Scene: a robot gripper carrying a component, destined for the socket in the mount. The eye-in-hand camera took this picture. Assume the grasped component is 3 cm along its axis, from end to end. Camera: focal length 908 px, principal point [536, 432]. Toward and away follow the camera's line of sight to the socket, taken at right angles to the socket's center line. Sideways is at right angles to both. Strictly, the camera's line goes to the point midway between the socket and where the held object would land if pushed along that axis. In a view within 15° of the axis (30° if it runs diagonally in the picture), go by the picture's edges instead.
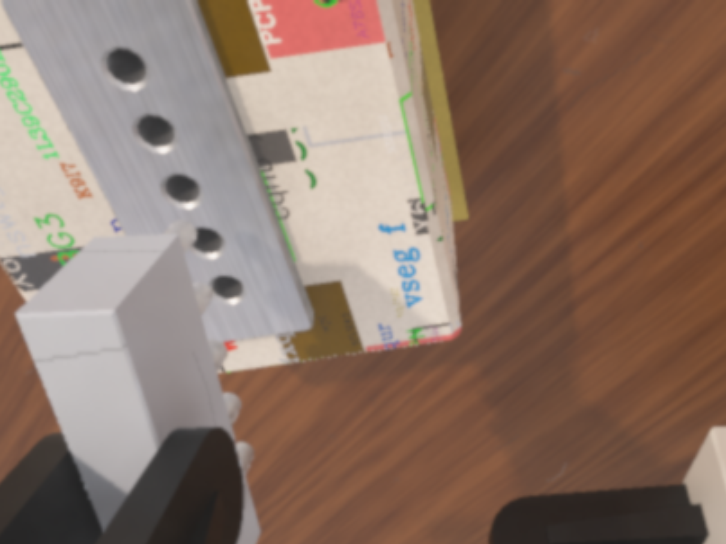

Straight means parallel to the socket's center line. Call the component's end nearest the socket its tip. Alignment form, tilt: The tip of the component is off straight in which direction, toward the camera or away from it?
The tip is off straight by 11.7° away from the camera.

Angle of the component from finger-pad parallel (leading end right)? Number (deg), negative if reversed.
0.0

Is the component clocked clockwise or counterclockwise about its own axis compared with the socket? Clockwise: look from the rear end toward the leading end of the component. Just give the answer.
Clockwise

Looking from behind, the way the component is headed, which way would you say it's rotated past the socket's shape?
Clockwise.

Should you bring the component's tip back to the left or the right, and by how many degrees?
The left, 11.3°

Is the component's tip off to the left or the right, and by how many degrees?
The right, 11.3°

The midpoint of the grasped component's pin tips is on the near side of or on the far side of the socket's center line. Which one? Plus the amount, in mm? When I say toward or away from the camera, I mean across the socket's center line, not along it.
14.3 mm to the far side

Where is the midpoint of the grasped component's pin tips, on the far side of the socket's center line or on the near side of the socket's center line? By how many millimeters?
14.3 mm to the far side
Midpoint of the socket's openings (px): [181, 191]
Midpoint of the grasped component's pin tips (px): [215, 350]
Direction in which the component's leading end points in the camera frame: [-0.01, -0.56, 0.83]
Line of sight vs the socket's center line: 36.3°
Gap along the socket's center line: 11.7 mm
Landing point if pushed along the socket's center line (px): [225, 291]
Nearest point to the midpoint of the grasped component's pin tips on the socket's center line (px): [167, 250]
